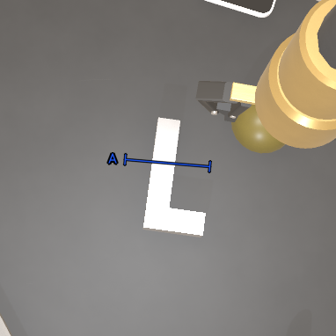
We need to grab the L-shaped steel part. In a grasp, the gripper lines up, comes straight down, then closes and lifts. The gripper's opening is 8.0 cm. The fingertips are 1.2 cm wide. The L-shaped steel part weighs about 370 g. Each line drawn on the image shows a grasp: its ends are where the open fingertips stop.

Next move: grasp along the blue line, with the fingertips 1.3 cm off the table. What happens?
It's held firmly, and lifts cleanly.
